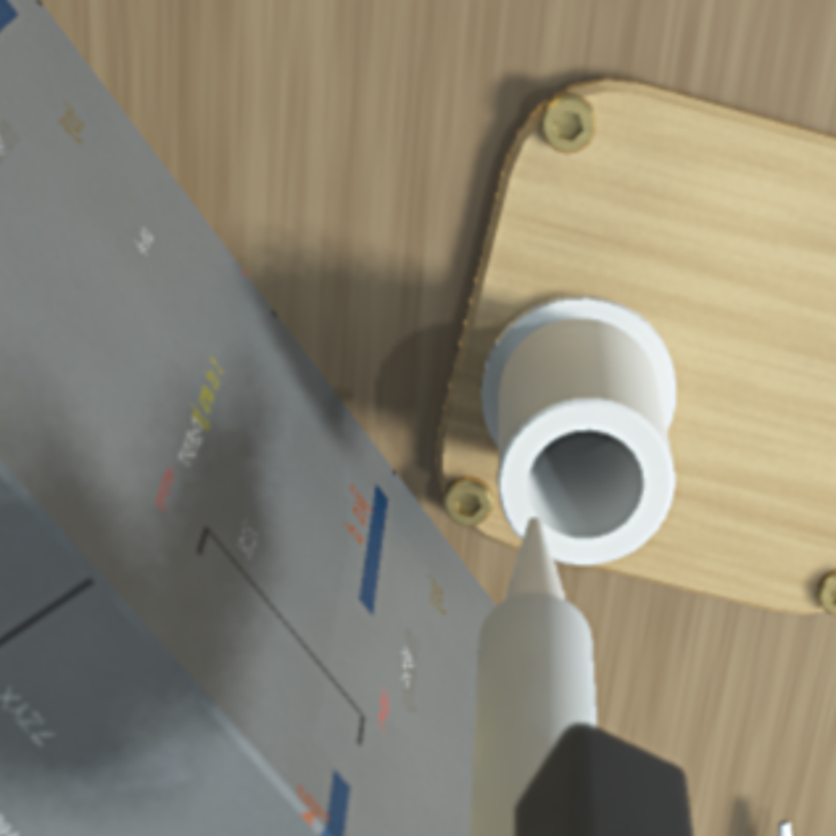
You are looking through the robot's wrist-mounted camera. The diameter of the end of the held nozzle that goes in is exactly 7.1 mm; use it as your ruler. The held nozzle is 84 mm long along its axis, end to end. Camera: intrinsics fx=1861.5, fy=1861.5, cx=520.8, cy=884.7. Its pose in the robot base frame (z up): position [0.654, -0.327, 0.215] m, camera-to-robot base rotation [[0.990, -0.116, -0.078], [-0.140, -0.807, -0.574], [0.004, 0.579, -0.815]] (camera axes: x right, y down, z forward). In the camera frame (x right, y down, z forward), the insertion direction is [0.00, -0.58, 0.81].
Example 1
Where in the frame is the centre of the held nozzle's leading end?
[534, 522]

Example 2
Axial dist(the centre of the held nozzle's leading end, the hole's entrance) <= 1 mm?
no

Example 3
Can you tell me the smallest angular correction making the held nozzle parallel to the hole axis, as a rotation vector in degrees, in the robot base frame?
[1, 0, 0]

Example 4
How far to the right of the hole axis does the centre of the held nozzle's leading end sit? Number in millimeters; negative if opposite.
-5.4

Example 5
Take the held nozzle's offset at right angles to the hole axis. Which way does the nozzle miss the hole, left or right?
left

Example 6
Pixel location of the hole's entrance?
[585, 485]

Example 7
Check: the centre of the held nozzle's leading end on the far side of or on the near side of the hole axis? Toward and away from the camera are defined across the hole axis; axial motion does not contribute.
near side

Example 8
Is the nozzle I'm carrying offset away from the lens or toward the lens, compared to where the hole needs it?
It's offset toward the lens.

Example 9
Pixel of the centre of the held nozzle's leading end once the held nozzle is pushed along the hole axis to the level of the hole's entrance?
[533, 468]

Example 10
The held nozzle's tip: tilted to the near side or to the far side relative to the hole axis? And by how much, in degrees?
far side, 1°

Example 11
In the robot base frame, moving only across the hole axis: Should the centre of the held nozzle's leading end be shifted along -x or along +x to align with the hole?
+x

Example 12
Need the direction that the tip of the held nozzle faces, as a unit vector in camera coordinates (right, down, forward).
[0.00, -0.57, 0.82]

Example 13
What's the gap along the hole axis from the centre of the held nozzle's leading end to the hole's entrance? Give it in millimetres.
13.5 mm

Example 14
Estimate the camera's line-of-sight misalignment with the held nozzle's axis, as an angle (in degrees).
24°

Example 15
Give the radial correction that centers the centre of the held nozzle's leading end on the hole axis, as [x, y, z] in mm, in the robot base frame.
[5.2, -2.6, 0.0]
